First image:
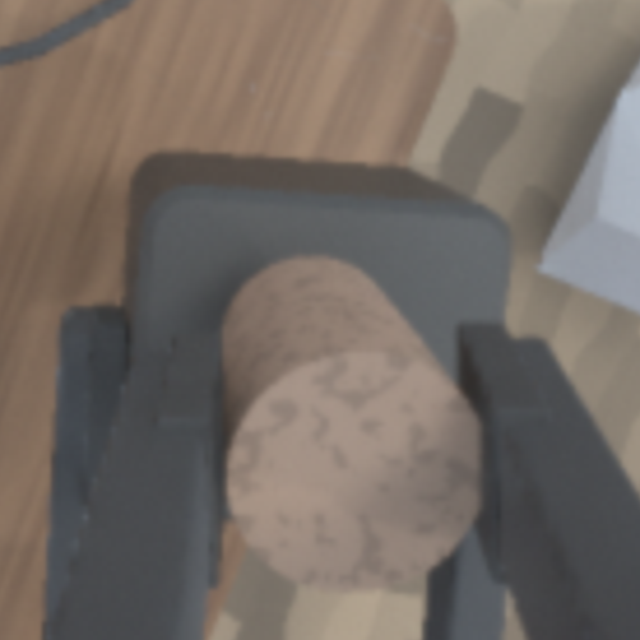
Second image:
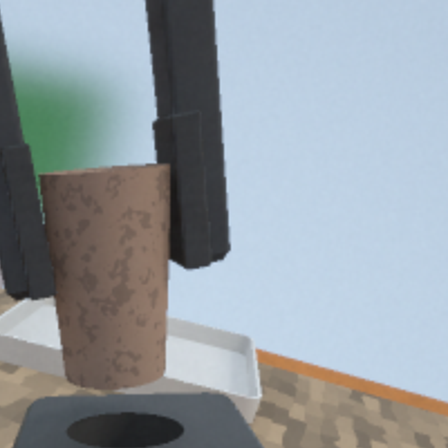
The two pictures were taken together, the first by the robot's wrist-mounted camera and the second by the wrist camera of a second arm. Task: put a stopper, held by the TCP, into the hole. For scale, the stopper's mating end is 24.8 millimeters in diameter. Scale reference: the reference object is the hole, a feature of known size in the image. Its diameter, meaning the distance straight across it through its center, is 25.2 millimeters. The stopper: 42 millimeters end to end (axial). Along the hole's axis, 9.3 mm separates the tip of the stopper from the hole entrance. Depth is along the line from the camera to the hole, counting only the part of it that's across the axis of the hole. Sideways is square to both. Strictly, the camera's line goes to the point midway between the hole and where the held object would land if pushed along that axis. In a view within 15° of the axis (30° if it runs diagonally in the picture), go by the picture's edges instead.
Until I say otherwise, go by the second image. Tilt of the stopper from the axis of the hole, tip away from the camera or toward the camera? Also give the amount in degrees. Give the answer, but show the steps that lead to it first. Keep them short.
If it were straight, the stopper would be seen about 77° from end-on
It's seen about 72° from end-on
Its back end leans 77 - 72 = 5° toward the camera, so its tip points away from the camera
Final answer: away, 5°
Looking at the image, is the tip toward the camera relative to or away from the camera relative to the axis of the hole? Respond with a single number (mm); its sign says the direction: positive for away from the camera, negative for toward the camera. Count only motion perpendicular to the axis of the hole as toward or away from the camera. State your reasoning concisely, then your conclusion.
The second image: tip at (115, 372), hole at (125, 429)
The first image: tip at (308, 341), hole at (301, 414)
Let g be the gap along the axis, d the offset away from the second image's camera, and s the offset to the right in the second image
s ≈ -2.1 mm
In the second image it looks 12.8 mm out along the axis: 0.95 g + 0.31 d = 12.8
In the first image it looks -7.9 mm out along the axis: 0.33 g - 0.79 d + 0.52 s = -7.9
Solving: g = 9.4 mm, d = 12.5 mm
Final answer: +12.5
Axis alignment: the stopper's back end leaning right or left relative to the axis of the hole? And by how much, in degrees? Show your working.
Tip at (115, 372)
30 mm back along its center line: (107, 233)
If it were straight, that would be at (113, 231)
The difference has a component of 5.4 px left
At about 4.81 px/mm, that's 5.4 / 4.81 = 1.1 mm
Its back end leans asin(1.1 / 30) = 2° that way, so its tip points right
Final answer: left, 2°
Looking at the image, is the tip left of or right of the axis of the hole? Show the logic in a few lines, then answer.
Tip at (115, 372), hole at (125, 429)
Gap along the axis ≈ 9.3 mm
Pushed straight in, it lands at (115, 412)
Its miss has a component of 9.2 px left
Scale that way ≈ 4.49 px/mm
Offset = 9.2 / 4.49 = 2.0 mm
Final answer: left
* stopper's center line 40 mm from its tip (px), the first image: (354, 467)
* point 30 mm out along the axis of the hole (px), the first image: (342, 490)
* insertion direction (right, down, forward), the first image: [-0.10, -0.23, 0.97]
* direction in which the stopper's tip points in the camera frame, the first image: [-0.05, -0.31, 0.95]
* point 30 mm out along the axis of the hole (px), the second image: (123, 284)
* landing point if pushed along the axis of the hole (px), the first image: (297, 324)
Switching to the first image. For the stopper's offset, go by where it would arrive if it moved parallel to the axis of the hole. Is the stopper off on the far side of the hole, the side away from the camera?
No
